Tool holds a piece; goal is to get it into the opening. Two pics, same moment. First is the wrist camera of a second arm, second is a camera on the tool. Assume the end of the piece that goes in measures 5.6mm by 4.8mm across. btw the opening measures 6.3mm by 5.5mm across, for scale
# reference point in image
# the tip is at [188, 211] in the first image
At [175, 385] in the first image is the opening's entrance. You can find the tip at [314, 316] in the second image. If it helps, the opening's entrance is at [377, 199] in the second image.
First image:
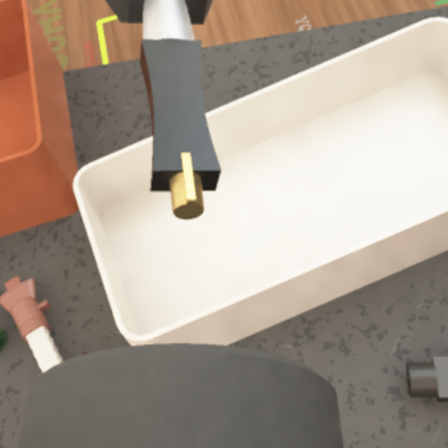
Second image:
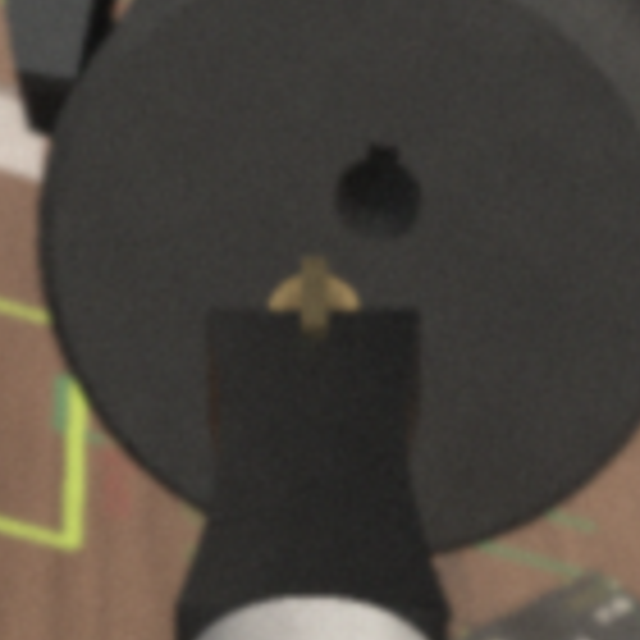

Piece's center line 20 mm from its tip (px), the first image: [177, 110]
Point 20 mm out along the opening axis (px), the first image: [175, 251]
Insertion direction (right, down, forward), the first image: [0.00, 0.84, -0.54]
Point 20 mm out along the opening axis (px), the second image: [353, 326]
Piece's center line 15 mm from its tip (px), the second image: [313, 449]
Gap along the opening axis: 25.4 mm
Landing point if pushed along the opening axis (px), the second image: [352, 156]
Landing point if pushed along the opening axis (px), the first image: [190, 379]
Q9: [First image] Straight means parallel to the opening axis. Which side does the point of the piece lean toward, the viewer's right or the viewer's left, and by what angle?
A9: The viewer's right, 5°
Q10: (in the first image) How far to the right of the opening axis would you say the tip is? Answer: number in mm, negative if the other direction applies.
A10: 1.9
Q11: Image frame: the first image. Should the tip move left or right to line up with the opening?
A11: Left
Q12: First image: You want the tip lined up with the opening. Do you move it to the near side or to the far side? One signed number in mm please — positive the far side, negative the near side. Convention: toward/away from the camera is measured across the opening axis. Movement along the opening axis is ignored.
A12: 2.5
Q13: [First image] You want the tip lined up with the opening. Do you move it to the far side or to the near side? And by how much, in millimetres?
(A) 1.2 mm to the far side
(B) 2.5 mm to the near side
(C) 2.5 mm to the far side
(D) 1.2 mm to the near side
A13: C
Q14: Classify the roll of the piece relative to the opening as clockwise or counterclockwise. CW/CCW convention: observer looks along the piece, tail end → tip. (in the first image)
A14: Counterclockwise
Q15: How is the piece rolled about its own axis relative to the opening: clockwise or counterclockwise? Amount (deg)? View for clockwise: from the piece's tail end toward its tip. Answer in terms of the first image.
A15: Counterclockwise, 6°
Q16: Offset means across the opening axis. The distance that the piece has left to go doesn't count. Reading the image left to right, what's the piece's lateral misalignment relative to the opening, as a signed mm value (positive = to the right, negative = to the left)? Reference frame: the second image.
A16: -2.1 mm
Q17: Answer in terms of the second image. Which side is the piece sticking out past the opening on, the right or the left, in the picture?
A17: left
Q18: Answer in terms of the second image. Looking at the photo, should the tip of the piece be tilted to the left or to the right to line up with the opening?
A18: To the right.
